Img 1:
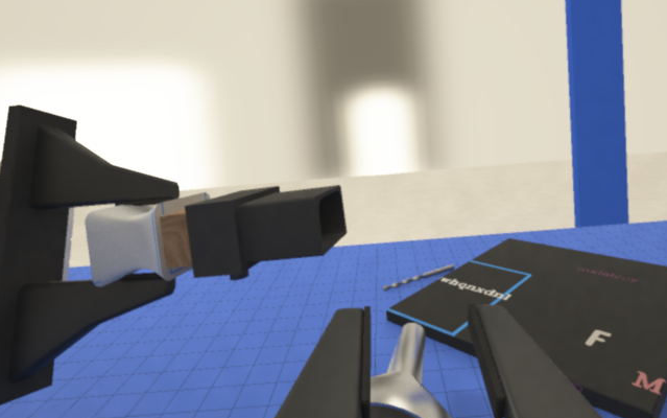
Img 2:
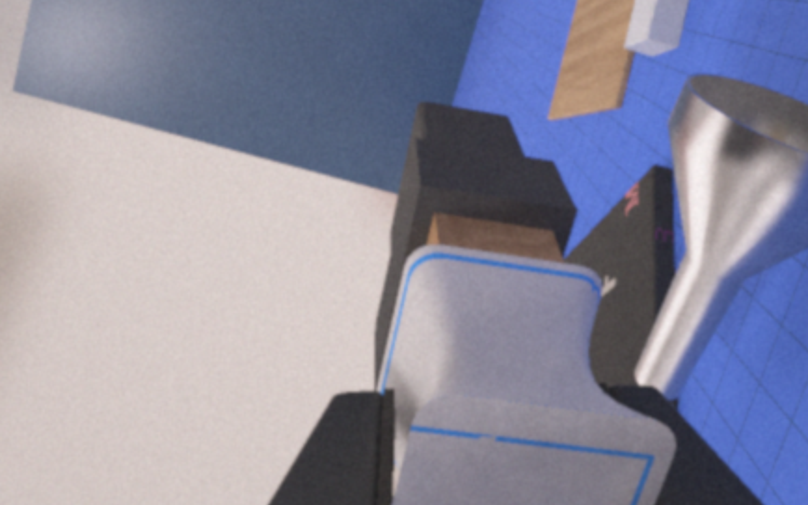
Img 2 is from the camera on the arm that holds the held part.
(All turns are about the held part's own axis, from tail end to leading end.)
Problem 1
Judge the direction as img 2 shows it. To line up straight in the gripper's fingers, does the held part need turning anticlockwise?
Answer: Yes

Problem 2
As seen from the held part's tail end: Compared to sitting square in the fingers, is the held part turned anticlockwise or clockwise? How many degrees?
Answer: Clockwise, 12°

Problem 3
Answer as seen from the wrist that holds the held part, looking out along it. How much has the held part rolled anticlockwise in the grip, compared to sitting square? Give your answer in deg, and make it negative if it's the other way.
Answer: -12

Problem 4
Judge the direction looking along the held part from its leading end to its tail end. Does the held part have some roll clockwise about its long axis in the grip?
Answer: No
